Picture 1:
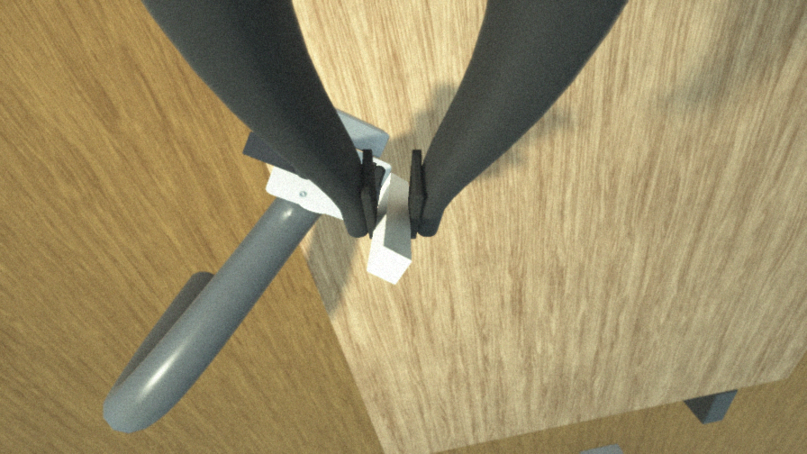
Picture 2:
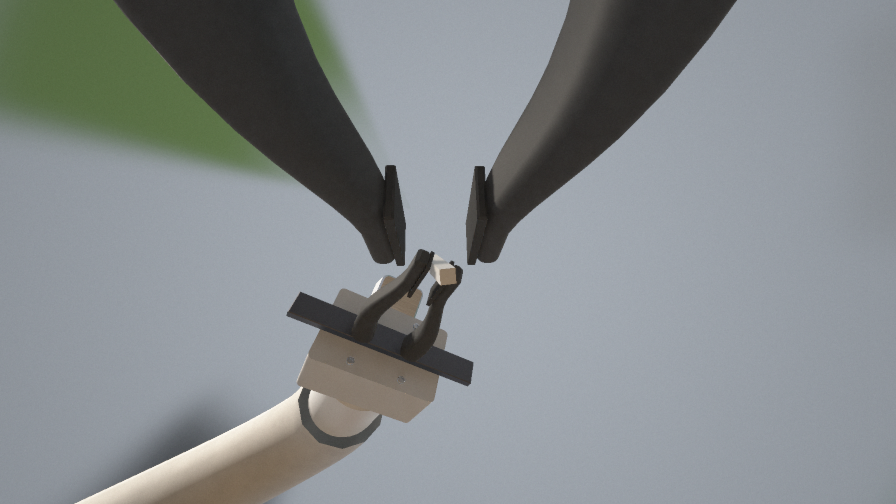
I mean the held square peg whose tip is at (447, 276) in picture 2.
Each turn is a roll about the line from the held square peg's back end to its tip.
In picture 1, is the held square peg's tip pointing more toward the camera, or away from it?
away
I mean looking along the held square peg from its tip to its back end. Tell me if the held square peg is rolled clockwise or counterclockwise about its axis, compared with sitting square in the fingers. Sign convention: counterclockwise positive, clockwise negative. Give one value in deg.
30.7
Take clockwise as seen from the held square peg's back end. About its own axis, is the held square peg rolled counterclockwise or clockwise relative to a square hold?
clockwise
